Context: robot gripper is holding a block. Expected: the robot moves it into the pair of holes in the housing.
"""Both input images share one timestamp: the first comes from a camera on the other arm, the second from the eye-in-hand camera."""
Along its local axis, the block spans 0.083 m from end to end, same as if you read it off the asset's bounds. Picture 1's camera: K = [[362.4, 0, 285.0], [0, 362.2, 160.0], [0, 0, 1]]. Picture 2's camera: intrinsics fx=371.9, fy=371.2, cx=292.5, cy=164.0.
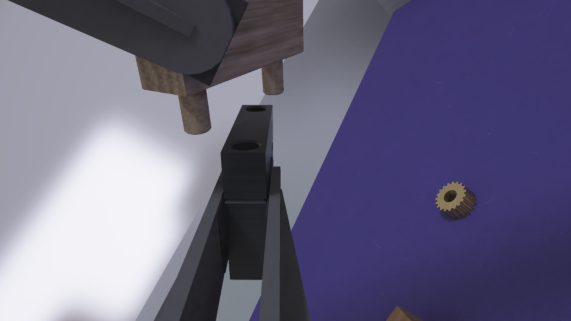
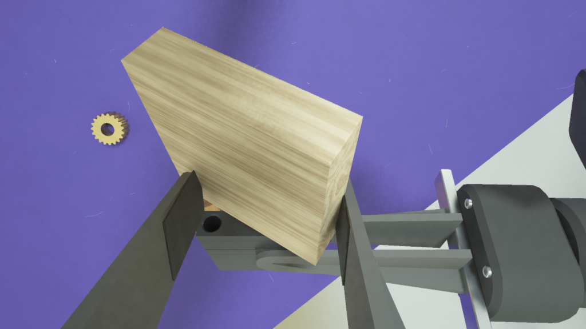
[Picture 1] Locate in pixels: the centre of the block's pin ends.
x=240, y=109
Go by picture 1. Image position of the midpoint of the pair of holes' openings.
x=251, y=124
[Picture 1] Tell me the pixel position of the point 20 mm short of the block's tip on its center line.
x=234, y=48
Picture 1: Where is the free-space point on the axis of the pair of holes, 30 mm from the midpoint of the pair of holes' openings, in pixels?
x=248, y=34
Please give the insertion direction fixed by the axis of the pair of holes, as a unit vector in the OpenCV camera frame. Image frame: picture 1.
[0.00, 0.92, 0.39]
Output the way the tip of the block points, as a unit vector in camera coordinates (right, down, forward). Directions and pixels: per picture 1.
[0.04, 0.89, 0.45]
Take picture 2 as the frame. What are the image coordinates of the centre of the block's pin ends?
x=261, y=223
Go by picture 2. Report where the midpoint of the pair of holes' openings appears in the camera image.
x=257, y=222
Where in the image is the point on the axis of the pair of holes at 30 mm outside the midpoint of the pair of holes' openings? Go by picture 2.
x=245, y=188
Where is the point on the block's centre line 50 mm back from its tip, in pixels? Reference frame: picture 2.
x=248, y=160
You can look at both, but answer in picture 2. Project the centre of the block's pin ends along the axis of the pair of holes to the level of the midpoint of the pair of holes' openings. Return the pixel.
x=263, y=229
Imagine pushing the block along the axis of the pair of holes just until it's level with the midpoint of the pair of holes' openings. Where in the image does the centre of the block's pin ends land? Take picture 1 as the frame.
x=241, y=126
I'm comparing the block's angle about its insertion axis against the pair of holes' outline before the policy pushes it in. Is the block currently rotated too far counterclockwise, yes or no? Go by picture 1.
No.
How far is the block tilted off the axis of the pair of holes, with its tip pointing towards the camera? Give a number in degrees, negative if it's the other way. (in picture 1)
-4
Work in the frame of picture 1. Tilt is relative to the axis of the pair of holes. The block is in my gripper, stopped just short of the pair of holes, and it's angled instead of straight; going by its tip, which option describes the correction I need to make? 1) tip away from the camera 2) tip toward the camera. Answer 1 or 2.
2
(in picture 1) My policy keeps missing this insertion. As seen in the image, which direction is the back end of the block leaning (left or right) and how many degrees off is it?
Left, 2 degrees
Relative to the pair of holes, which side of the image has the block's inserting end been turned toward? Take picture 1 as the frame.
Right
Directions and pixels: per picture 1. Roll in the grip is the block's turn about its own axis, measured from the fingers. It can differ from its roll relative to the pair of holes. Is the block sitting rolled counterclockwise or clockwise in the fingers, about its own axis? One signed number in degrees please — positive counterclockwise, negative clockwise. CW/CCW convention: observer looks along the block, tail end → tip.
-30
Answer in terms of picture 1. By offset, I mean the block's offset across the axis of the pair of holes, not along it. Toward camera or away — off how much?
2.6 mm toward the camera.
